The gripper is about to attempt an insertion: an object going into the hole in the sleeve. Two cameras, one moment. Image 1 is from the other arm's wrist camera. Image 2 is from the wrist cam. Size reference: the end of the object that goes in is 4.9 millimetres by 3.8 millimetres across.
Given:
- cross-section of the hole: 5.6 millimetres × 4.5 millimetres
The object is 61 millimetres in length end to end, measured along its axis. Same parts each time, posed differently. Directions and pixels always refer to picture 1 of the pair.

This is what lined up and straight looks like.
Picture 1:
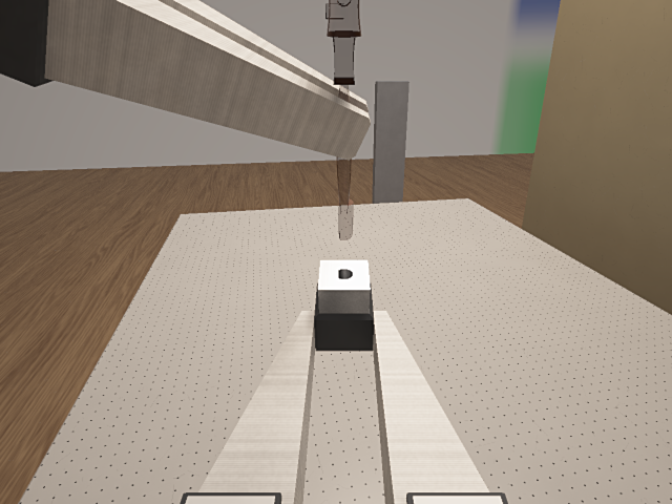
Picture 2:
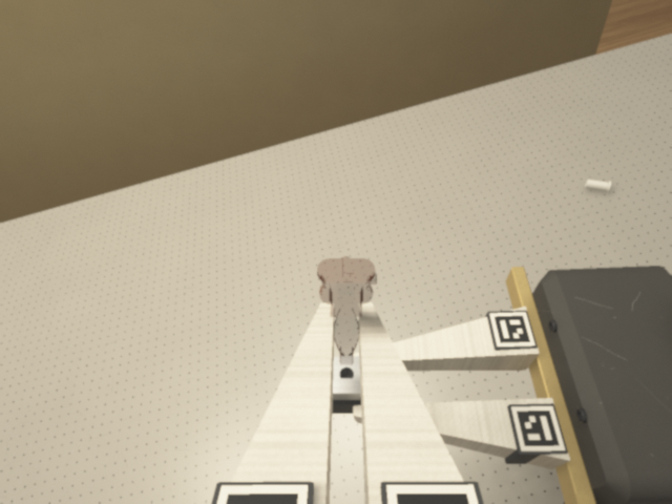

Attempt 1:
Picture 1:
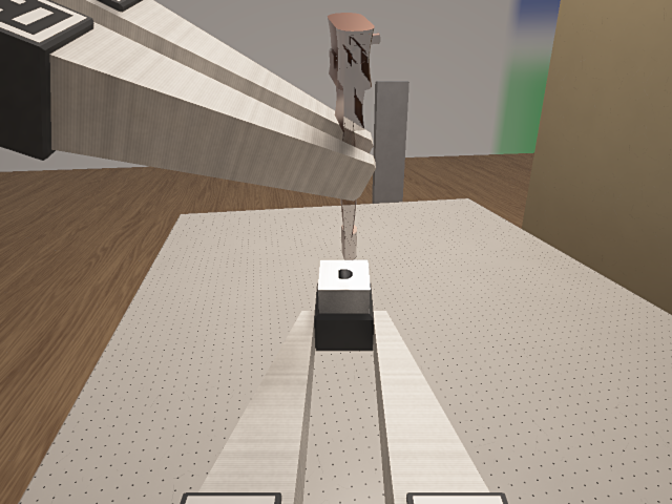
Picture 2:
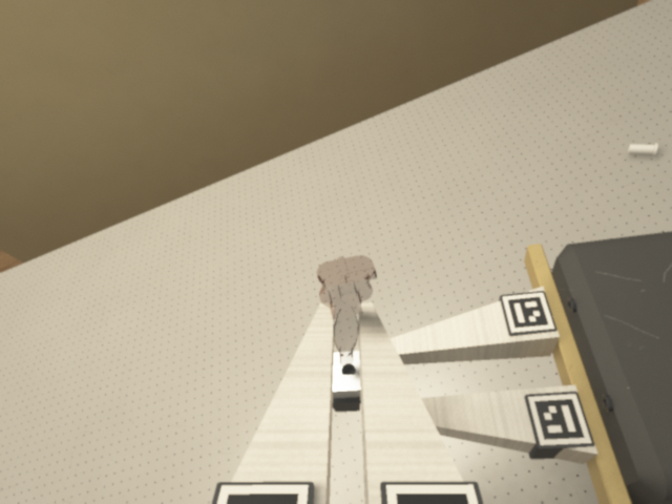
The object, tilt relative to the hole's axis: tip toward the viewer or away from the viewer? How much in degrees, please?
8.5 degrees away

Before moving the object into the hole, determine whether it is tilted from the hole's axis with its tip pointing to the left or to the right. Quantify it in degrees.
0.1 degrees left
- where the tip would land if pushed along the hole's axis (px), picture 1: (347,274)
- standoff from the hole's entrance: 5.6 mm

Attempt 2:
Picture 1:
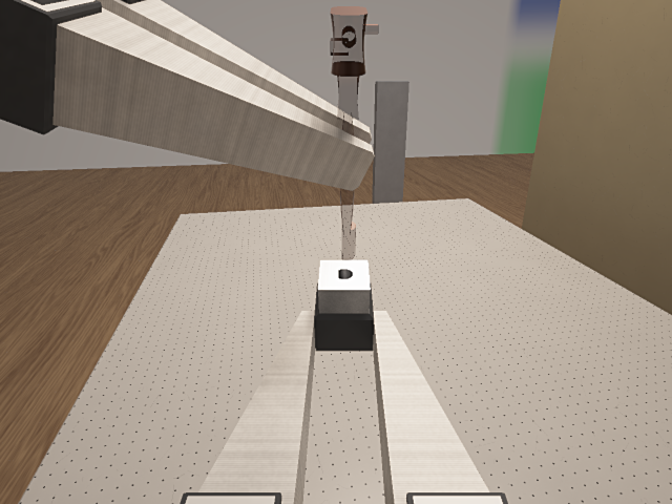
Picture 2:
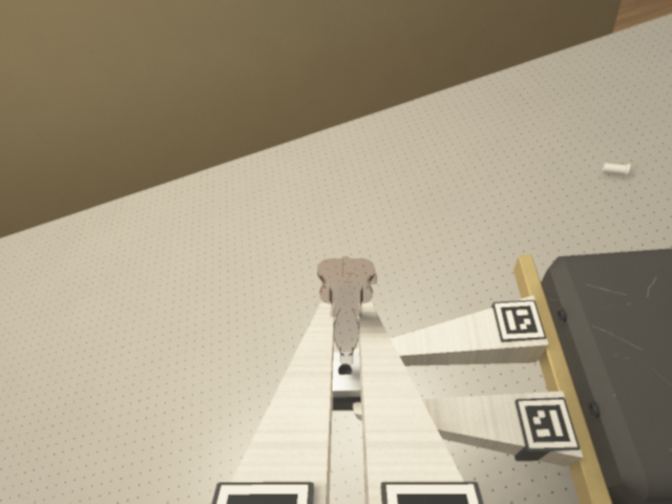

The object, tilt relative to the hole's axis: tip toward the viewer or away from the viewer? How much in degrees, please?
3.3 degrees away

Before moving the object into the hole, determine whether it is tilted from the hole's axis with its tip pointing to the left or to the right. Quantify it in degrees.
0.2 degrees left
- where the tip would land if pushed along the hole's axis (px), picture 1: (346,276)
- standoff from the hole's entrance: 6.6 mm
